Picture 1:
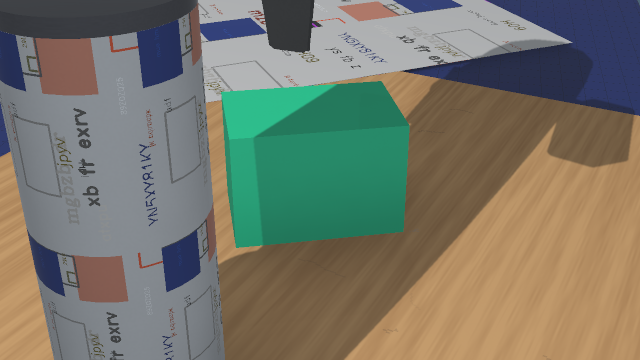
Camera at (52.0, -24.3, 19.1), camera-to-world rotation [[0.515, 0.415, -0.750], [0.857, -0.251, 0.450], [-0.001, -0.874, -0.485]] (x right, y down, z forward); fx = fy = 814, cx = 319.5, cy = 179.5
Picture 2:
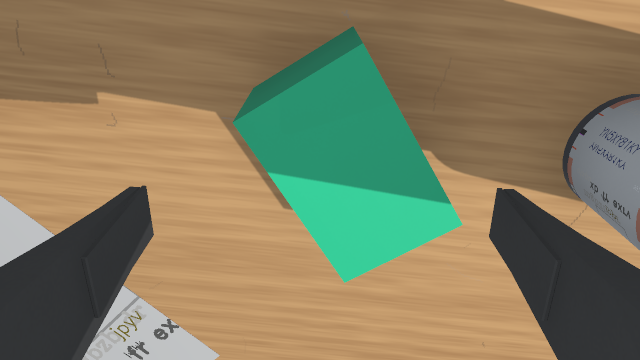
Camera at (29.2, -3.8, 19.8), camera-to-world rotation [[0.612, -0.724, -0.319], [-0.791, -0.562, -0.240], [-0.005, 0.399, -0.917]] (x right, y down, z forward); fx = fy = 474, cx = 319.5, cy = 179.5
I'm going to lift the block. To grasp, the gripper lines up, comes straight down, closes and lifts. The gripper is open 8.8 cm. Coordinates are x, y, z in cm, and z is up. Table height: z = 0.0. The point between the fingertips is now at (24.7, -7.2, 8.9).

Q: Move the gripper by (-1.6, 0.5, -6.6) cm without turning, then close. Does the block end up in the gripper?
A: No

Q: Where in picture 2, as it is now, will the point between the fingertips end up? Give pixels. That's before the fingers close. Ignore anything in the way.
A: (286, 156)

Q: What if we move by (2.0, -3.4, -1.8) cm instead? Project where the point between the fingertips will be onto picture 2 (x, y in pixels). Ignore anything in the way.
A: (455, 199)

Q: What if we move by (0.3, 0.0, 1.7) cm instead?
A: (330, 238)
